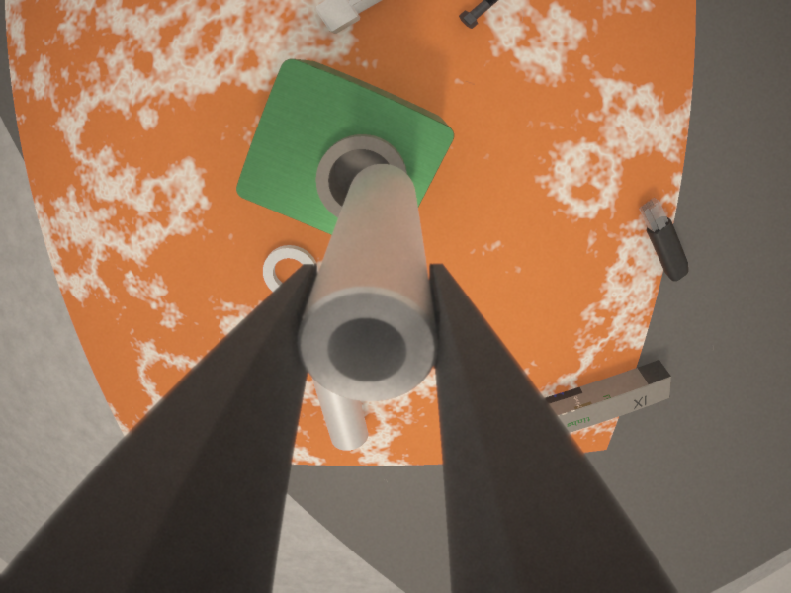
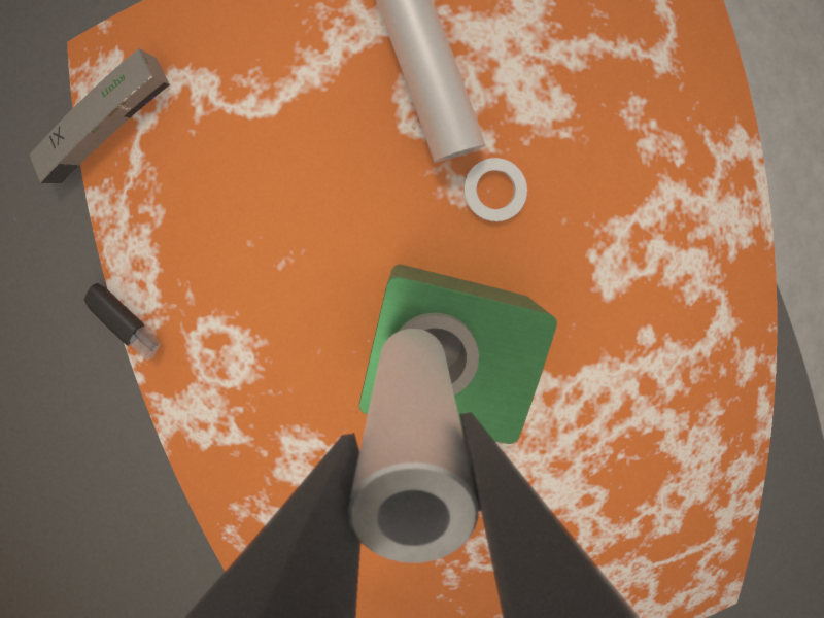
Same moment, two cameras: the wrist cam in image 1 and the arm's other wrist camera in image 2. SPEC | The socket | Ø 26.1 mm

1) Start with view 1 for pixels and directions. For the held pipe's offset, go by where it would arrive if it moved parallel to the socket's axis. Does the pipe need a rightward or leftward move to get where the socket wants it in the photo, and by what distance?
Leftward, 8.3 mm

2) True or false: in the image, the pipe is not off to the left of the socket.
True

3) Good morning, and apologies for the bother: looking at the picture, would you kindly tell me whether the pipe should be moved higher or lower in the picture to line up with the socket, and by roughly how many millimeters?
Higher, by 4.0 mm

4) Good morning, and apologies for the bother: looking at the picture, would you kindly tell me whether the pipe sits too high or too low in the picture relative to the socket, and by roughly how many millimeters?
Too low, by 4.0 mm
